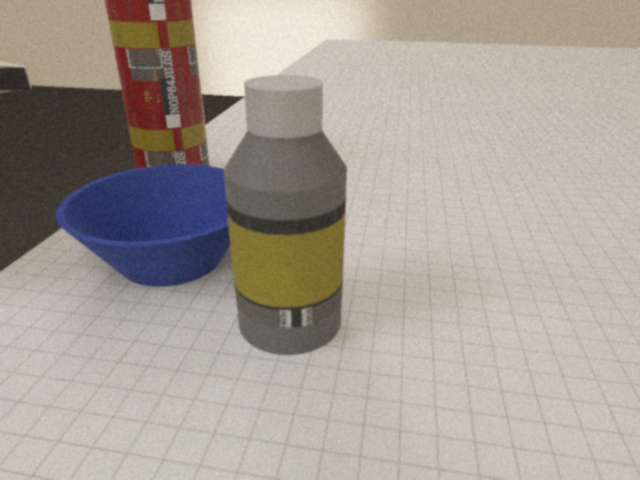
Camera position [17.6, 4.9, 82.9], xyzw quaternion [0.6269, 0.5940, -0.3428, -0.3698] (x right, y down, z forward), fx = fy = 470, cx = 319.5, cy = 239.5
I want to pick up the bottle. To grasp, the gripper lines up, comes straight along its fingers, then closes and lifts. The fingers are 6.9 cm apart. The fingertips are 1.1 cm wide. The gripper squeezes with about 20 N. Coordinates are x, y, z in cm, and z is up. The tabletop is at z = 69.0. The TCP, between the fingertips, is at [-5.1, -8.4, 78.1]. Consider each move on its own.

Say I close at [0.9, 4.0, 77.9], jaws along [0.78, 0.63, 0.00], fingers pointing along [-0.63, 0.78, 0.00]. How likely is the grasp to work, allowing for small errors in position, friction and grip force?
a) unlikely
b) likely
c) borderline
a

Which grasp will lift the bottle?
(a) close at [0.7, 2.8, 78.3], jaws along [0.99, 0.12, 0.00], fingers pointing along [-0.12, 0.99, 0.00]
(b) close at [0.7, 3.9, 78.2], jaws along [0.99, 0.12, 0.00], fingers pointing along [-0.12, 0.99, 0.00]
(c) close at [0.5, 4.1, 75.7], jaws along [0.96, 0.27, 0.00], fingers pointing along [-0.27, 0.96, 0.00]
(c)

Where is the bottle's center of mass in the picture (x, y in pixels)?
[287, 232]
